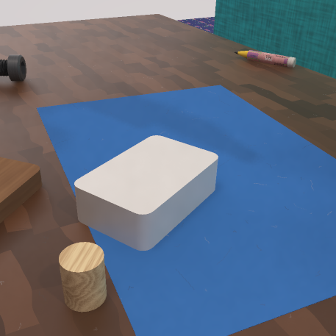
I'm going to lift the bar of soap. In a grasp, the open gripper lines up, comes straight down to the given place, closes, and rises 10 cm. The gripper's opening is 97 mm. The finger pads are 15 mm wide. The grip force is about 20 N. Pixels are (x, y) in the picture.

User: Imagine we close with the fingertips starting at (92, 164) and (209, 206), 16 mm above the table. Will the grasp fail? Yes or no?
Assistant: No
